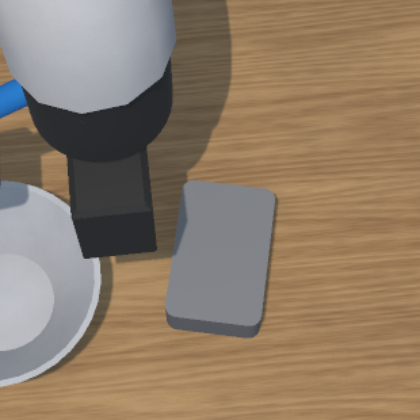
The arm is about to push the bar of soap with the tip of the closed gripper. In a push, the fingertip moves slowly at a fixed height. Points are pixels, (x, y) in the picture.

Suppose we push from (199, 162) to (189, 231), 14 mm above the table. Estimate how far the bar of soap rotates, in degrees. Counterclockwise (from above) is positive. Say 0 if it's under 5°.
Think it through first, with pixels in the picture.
In the picture, it goes mostly down.
The center of mass is at (220, 258).
The push's line passes left of the center of mass.
Pushing down, left of the center of mass, turns it counterclockwise.
Answer: 20
